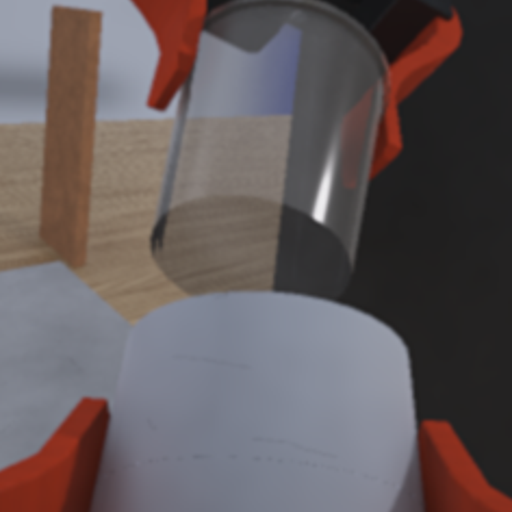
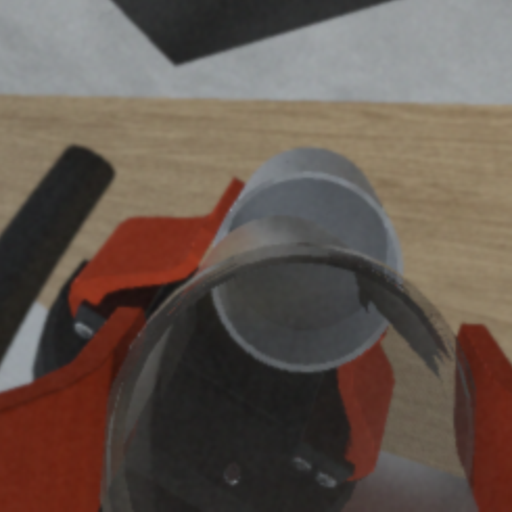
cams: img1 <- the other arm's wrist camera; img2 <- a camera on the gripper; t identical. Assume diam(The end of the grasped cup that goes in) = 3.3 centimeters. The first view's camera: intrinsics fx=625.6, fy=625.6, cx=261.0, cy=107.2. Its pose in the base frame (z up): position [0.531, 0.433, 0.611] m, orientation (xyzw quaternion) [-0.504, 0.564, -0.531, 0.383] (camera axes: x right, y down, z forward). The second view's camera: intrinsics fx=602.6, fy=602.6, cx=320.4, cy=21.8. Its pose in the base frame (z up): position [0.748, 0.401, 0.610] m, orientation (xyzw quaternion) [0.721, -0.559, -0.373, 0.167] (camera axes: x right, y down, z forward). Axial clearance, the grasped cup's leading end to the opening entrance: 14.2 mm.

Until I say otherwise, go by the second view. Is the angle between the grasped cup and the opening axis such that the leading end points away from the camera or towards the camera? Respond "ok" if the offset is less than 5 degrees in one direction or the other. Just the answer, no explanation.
ok

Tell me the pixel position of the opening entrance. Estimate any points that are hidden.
[306, 270]

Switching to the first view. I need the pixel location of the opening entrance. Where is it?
[266, 360]

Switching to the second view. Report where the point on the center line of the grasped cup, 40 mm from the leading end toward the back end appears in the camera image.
[293, 419]

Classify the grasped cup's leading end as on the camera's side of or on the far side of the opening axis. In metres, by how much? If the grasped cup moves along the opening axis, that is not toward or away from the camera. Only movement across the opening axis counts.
Far side, 0.0022 m

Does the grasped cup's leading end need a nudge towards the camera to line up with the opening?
Yes

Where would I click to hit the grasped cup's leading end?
[278, 303]

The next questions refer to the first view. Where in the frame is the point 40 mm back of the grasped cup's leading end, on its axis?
[279, 101]

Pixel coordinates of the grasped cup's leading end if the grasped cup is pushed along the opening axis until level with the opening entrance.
[242, 347]

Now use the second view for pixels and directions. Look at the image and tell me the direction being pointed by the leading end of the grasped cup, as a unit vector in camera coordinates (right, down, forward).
[-0.11, 0.09, 0.99]

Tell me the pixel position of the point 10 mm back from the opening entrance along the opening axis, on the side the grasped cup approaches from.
[306, 286]

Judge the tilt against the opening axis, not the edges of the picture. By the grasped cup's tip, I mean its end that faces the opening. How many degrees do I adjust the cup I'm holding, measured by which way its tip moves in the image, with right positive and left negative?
6°

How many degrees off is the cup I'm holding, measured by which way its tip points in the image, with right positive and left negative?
-6°

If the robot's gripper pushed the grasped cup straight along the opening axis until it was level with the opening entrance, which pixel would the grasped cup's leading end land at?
[282, 278]

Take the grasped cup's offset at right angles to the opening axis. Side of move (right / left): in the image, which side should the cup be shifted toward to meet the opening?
Right

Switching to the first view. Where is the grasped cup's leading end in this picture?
[249, 262]
